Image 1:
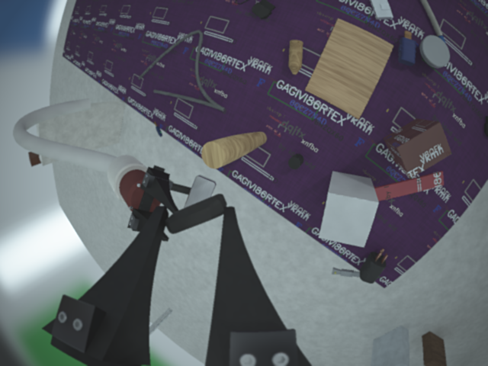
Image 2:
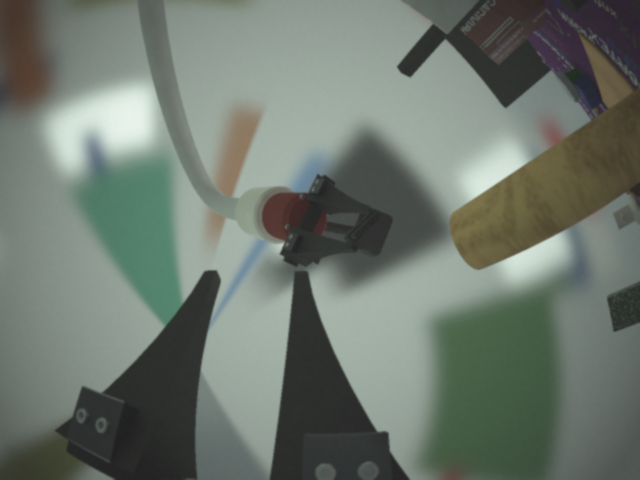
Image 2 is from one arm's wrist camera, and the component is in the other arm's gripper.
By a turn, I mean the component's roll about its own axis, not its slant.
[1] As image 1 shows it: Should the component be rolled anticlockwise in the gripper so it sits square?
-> no

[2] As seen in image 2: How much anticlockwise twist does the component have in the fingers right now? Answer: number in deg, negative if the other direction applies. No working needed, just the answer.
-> -22

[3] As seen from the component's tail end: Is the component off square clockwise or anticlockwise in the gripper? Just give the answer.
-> anticlockwise
